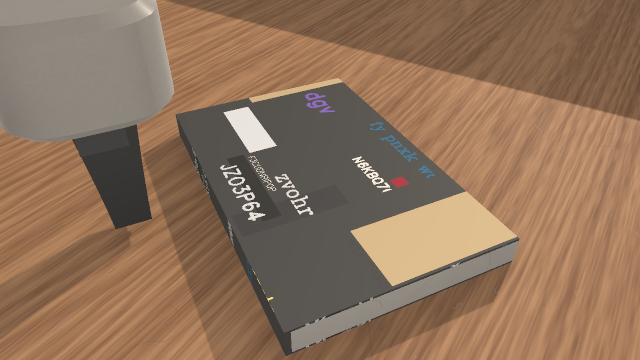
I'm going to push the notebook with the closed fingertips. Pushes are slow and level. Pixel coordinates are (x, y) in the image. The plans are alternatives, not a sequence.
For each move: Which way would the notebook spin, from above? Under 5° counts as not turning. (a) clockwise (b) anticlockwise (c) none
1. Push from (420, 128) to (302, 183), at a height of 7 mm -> c
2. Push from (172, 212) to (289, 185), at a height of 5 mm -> c
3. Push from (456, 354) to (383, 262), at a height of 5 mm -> c
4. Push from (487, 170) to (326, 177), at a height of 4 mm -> c
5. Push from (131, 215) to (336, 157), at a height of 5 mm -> a
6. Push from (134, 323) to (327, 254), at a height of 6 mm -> b
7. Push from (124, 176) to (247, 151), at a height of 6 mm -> a
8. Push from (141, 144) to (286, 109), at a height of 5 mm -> a
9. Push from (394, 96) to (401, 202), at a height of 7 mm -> a
